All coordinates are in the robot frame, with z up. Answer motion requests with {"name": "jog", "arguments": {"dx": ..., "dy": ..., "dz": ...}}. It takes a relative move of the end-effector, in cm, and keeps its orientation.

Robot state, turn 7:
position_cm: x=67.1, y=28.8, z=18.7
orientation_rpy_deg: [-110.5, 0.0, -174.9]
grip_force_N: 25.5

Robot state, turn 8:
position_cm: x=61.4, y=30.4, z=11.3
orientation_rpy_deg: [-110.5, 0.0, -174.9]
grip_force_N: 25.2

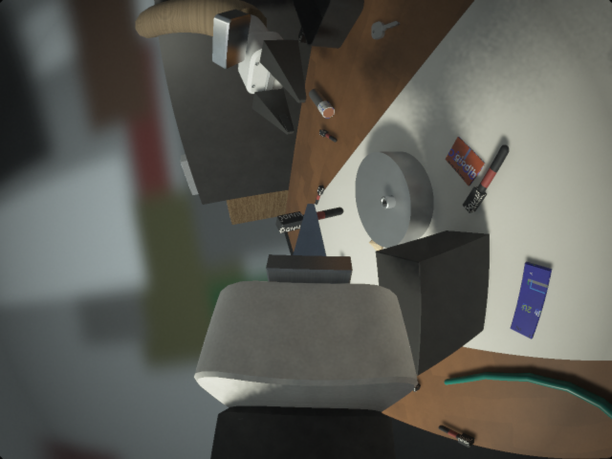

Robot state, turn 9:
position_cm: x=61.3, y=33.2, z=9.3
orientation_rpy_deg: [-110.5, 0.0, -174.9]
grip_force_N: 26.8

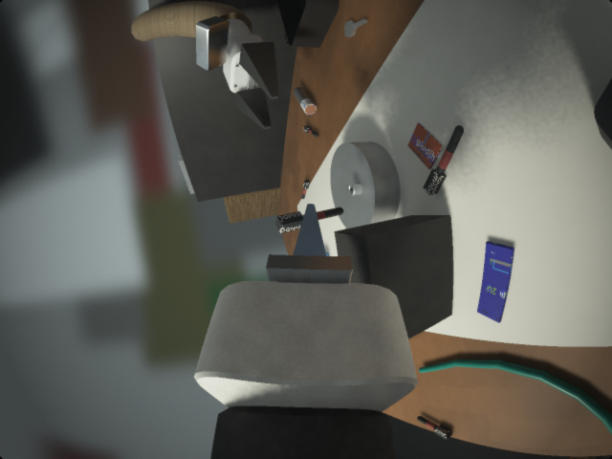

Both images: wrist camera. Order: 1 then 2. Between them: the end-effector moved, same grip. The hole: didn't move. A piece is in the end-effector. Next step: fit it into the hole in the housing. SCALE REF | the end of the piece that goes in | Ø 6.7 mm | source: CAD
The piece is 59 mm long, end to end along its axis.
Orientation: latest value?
[-110.5, 0.0, -174.9]
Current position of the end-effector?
x=61.3, y=33.2, z=9.3
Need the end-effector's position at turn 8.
x=61.4, y=30.4, z=11.3
